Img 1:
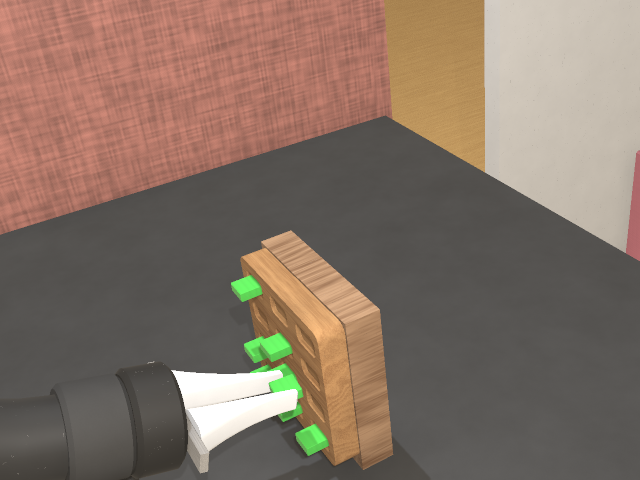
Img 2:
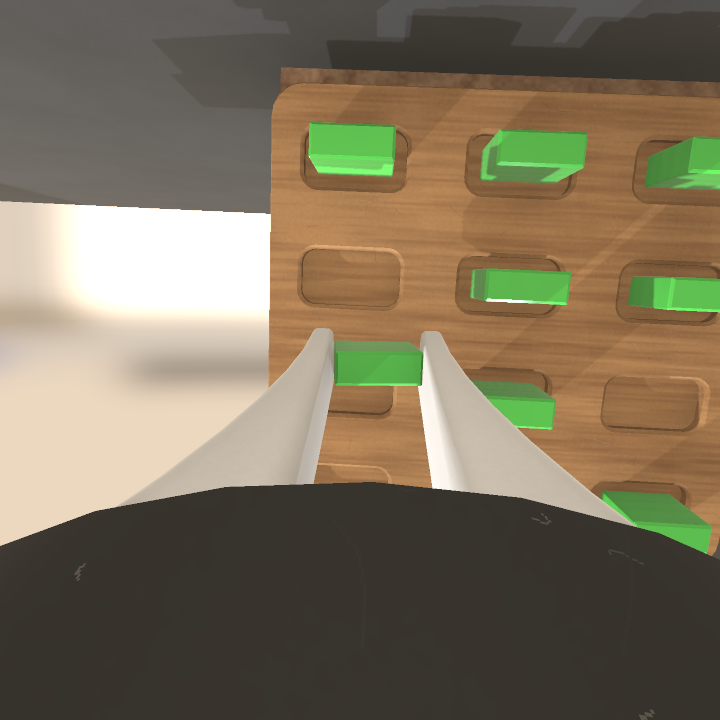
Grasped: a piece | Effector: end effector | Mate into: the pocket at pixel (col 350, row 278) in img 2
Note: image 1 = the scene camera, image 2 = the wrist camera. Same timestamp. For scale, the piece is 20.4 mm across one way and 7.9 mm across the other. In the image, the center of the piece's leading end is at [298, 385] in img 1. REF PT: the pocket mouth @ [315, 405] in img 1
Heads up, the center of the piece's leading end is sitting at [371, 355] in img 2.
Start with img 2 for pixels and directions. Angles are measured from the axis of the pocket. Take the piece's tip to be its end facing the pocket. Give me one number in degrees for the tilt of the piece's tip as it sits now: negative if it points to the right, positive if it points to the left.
+6°
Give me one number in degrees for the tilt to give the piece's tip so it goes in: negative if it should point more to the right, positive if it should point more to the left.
-6°
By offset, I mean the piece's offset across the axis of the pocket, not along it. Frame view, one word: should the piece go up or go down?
up
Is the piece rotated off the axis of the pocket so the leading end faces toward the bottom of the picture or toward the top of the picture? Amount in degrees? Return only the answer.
0°
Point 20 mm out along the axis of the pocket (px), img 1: [292, 416]
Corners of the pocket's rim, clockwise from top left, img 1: [305, 388], [323, 408], [325, 423], [308, 402]
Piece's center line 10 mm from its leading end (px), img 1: [285, 389]
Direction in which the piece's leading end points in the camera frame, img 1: [0.92, -0.29, 0.27]
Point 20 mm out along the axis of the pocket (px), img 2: [345, 278]
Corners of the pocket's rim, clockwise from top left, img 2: [301, 247], [401, 252], [398, 308], [300, 303]
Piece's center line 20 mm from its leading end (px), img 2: [379, 369]
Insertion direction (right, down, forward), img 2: [0.04, -0.17, 0.98]
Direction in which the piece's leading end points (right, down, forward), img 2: [-0.07, -0.17, 0.98]
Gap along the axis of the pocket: 8.4 mm
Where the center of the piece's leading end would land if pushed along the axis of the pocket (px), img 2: [371, 350]
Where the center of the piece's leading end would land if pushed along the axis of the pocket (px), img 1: [307, 380]
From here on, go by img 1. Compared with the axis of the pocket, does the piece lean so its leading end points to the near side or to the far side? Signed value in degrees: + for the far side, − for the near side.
-5
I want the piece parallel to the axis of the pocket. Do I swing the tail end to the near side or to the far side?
Near side
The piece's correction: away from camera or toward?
Away from the camera.
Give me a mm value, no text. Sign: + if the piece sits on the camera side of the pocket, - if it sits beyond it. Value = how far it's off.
8.9
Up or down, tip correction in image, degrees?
Up 4°
